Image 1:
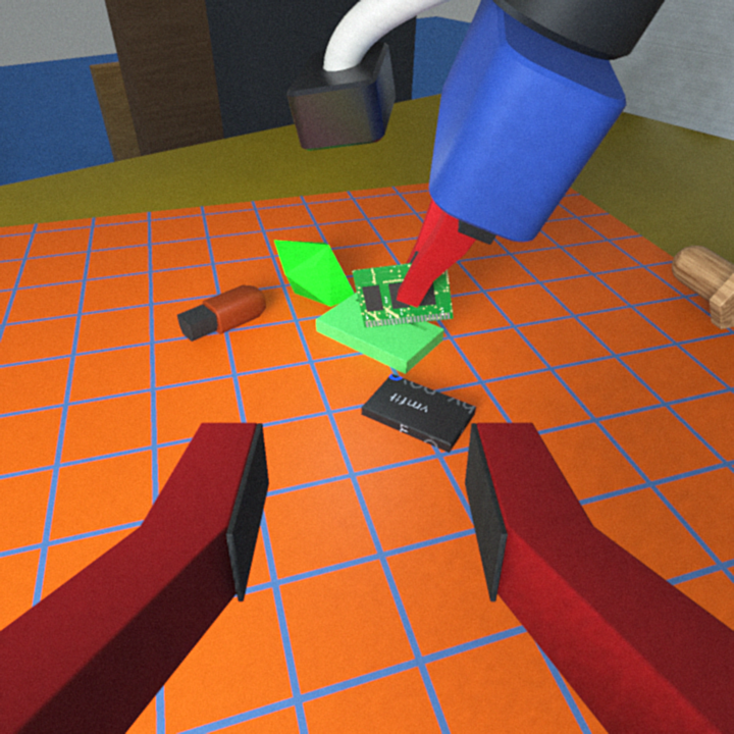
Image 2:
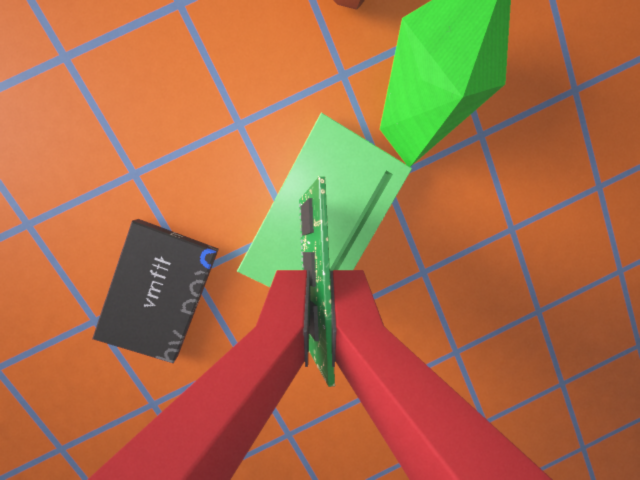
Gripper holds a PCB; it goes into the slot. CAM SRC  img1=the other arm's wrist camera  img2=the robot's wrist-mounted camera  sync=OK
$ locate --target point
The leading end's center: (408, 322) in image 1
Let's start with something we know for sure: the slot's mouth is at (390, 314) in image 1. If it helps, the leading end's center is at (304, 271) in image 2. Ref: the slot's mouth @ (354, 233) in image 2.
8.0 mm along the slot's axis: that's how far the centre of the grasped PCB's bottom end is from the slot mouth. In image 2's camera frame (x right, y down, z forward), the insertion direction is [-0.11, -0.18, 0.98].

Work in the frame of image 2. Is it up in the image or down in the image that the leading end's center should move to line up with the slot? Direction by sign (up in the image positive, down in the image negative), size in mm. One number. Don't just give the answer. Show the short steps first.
Leading end at (304, 271), slot at (354, 233)
Gap along the axis ≈ 8.0 mm
Pushed straight in, it lands at (303, 265)
Its miss has a component of 30.7 px down in the image
Scale that way ≈ 2.7 px/mm
Offset = 30.7 / 2.7 = 11.4 mm
Final answer: 11.4
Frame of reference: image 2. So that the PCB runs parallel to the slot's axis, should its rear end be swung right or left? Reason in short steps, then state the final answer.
Leading end at (304, 271)
30 mm back along its center line: (323, 279)
If it were straight, that would be at (311, 307)
The difference has a component of 12.9 px right
At about 4.13 px/mm, that's 12.9 / 4.13 = 3.1 mm
Its rear end leans asin(3.1 / 30) = 6° that way, so its leading end points left
Final answer: Left
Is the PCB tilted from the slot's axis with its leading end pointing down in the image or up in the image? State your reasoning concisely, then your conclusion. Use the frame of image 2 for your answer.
Leading end at (304, 271)
30 mm back along its center line: (323, 279)
If it were straight, that would be at (311, 307)
The difference has a component of 26.0 px up in the image
At about 3.94 px/mm, that's 26.0 / 3.94 = 6.6 mm
Its rear end leans asin(6.6 / 30) = 13° that way, so its leading end points down in the image
Final answer: Down
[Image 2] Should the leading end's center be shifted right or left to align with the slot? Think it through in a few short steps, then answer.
Leading end at (304, 271), slot at (354, 233)
Gap along the axis ≈ 8.0 mm
Pushed straight in, it lands at (303, 265)
Its miss has a component of 51.4 px left
Scale that way ≈ 2.74 px/mm
Offset = 51.4 / 2.74 = 18.8 mm
Final answer: Right
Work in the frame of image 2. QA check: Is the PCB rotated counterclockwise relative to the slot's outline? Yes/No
Yes
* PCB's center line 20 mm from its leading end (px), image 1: (402, 289)
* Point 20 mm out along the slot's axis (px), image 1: (392, 283)
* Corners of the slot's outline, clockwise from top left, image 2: (386, 170), (393, 174), (324, 293), (317, 290)
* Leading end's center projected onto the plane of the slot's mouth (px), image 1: (407, 334)
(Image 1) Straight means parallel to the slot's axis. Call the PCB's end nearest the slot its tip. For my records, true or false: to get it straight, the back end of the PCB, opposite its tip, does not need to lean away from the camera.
True
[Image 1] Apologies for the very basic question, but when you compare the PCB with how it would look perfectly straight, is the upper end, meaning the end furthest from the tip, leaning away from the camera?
Yes
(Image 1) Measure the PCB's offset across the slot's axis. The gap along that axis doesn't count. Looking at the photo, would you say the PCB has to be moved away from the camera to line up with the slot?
Yes
